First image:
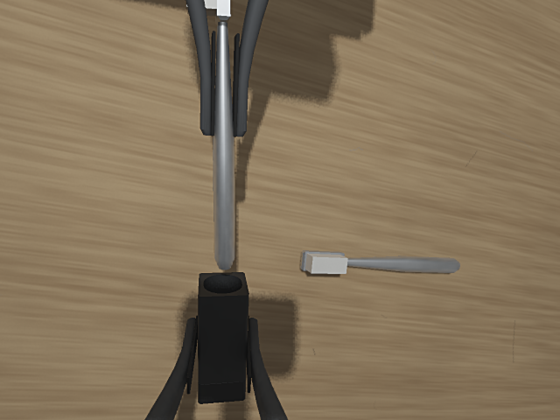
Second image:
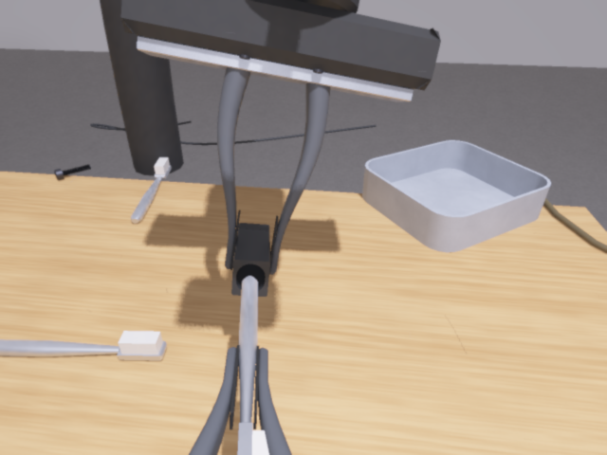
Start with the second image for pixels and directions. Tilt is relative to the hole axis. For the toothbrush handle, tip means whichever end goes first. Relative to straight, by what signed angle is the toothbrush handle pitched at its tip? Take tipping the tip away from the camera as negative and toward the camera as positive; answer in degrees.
+2°
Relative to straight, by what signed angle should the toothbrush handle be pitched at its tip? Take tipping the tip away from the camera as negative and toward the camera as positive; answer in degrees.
-2°
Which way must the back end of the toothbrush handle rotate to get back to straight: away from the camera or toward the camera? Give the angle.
Toward the camera, 2°
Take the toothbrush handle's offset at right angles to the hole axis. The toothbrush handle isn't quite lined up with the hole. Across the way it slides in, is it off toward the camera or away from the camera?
toward
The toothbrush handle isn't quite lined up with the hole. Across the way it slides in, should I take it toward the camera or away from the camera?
away
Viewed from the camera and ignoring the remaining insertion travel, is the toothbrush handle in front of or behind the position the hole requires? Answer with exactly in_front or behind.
in_front
